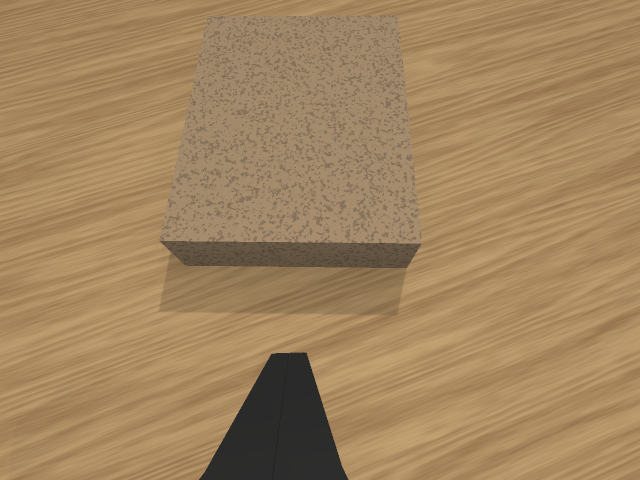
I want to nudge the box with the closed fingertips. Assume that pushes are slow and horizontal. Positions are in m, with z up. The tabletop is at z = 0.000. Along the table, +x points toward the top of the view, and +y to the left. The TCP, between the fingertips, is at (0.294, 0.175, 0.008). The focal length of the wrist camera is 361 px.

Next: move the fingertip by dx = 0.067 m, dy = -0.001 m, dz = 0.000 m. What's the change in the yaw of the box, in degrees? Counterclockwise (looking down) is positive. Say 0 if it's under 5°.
0

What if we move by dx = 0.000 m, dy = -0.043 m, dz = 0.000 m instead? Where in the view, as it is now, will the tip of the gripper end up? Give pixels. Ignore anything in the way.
(406, 359)

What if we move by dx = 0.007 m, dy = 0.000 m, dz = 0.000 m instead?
(290, 342)
